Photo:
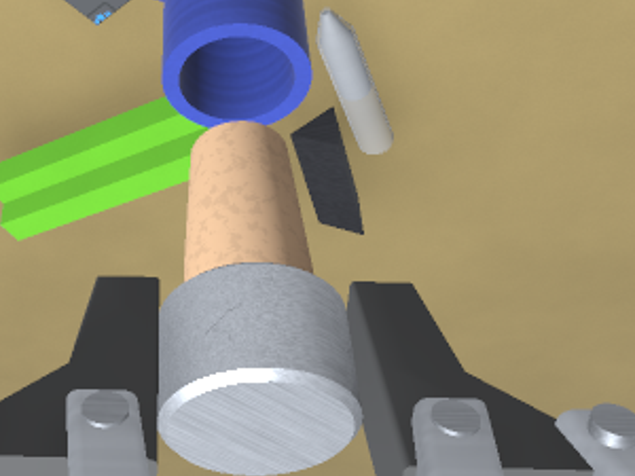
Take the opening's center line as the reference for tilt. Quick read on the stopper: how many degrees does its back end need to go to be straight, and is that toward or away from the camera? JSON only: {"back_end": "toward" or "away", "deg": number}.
{"back_end": "away", "deg": 3}
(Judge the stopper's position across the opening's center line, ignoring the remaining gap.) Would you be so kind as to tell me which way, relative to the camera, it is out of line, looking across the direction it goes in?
Away from the camera
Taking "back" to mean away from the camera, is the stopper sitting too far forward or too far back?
too far back
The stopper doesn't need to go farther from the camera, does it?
No, it doesn't.
